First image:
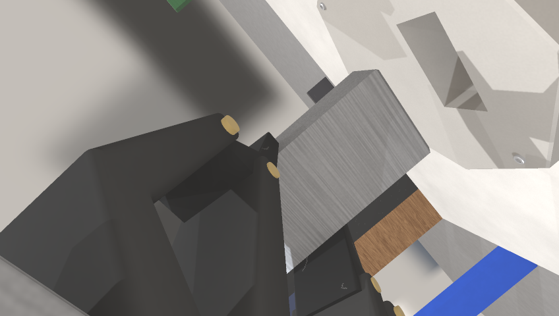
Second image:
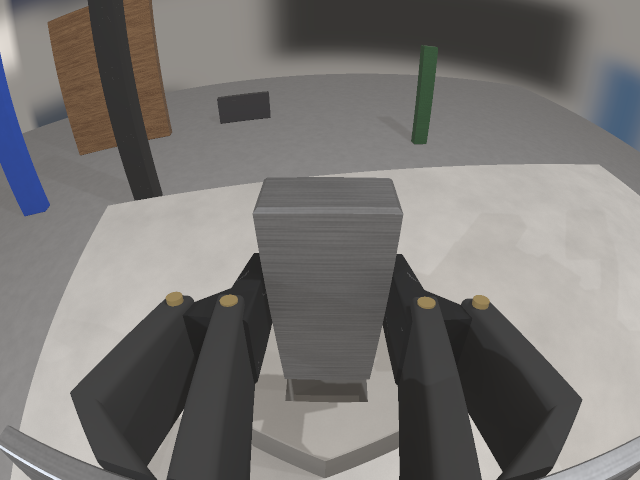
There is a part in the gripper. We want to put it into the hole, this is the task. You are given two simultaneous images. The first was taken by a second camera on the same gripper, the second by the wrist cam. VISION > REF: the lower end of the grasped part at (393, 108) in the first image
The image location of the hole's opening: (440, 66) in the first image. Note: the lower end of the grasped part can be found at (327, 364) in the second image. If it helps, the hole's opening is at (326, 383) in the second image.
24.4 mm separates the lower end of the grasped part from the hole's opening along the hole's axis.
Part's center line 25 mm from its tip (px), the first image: (342, 152)
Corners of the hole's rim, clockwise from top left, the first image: (396, 24), (434, 11), (488, 111), (444, 106)
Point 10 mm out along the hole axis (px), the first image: (419, 83)
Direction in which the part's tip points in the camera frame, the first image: [0.76, -0.65, -0.03]
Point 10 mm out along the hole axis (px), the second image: (327, 374)
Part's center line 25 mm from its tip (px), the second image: (327, 333)
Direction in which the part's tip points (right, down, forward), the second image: [0.01, 0.78, 0.63]
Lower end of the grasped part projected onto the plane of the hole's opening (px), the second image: (326, 386)
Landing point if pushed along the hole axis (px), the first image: (443, 66)

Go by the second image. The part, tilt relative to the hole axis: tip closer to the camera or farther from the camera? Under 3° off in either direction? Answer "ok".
ok

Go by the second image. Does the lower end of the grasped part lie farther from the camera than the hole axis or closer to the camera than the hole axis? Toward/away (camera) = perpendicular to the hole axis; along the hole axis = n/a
Closer

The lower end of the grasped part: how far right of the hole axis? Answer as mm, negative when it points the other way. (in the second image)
0.1

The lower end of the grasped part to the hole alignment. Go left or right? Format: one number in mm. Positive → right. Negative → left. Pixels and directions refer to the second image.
-0.1
